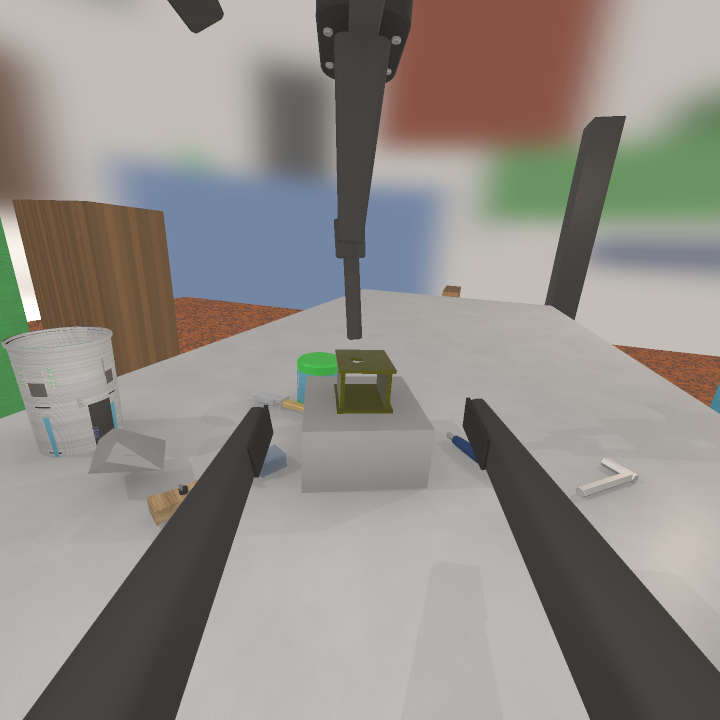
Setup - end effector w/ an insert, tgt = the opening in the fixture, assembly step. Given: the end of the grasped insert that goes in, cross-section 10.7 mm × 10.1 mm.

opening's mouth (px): x=357, y=360
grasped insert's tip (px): x=354, y=338
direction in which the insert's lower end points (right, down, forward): [0.04, 0.97, 0.23]
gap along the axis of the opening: 16 mm
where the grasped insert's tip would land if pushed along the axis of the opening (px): x=353, y=360
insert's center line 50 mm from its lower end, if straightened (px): x=358, y=265

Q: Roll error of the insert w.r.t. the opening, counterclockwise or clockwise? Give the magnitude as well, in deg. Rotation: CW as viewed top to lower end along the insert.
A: Can't tell exactly from this view: somewhere between 41 degrees clockwise and 10 degrees clockwise. A closer look or another angle would help.

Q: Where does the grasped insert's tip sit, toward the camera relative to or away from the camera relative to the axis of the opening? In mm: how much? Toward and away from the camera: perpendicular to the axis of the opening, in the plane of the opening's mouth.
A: Hard to tell from this view: somewhere between 8 mm toward and 2 mm away. A closer look or another angle would help.

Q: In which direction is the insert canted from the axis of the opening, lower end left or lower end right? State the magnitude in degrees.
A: right, 5 degrees

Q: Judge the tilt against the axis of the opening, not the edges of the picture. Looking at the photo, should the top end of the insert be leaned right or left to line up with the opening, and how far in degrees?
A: Right, 5°

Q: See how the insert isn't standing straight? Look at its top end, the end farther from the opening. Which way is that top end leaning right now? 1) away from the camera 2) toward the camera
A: 1

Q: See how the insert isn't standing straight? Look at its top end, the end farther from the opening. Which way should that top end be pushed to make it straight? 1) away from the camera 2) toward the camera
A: 2

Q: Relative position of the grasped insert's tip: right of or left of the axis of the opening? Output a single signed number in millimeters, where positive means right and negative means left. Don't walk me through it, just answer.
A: -3

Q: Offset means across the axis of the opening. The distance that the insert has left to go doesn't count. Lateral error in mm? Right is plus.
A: -3 mm
